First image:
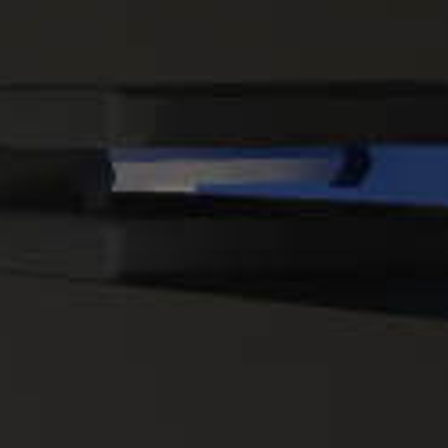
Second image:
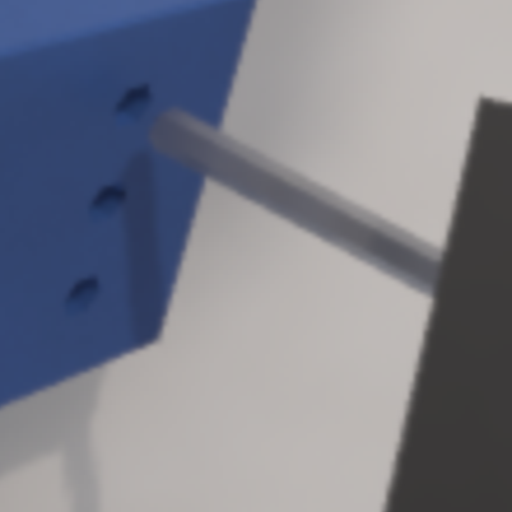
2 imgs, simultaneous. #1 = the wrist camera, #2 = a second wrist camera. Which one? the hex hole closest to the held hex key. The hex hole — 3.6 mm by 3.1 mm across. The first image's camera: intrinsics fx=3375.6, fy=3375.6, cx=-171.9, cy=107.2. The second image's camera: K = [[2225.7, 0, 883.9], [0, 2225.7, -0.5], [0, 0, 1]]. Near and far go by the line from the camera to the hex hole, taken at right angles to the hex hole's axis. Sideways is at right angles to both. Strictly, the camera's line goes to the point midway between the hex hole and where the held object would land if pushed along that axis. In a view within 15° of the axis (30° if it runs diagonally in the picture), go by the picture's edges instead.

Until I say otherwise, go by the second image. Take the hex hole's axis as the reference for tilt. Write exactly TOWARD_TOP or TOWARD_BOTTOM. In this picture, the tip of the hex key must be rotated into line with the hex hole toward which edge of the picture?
TOWARD_TOP
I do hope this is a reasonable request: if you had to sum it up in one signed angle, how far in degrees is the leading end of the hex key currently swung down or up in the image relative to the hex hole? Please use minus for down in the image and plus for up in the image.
-5°
